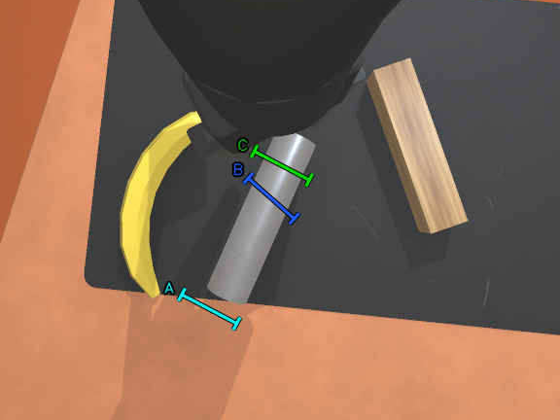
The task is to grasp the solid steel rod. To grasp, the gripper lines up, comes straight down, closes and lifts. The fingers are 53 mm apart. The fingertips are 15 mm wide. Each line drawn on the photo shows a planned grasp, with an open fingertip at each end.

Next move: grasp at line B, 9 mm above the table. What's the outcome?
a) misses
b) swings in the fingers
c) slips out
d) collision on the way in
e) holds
b
